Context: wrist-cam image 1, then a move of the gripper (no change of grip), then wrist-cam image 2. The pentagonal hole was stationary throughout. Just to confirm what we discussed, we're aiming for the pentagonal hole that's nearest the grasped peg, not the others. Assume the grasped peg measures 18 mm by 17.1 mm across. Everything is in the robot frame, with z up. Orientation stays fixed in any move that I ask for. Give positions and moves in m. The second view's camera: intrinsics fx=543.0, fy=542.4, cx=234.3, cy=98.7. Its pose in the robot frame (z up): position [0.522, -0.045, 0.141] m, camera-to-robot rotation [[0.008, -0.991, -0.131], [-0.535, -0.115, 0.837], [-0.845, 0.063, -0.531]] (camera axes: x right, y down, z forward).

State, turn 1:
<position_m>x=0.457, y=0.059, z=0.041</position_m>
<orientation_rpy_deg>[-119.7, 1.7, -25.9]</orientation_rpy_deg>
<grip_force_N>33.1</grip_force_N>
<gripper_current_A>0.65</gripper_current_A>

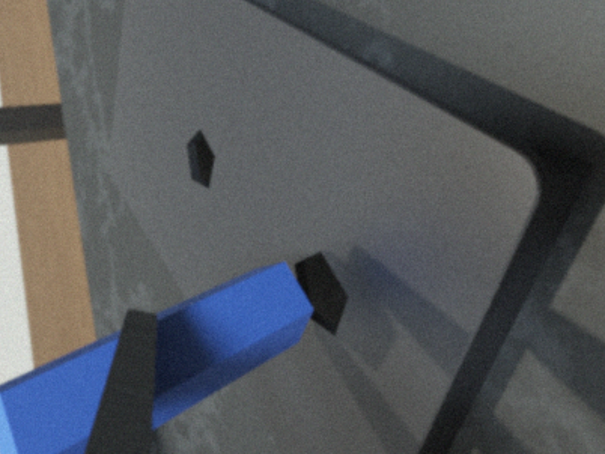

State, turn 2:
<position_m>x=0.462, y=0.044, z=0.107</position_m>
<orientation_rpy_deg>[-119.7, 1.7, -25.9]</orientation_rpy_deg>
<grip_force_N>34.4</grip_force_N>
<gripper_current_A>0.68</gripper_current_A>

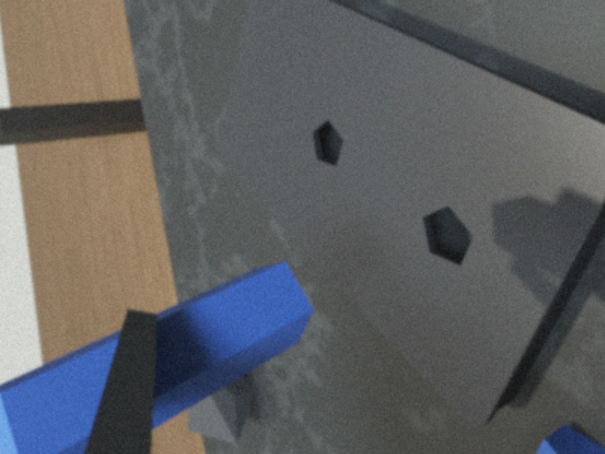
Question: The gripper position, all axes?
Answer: x=0.462, y=0.044, z=0.107
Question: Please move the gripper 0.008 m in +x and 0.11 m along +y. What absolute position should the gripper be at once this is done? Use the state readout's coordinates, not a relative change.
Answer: x=0.470, y=0.154, z=0.107
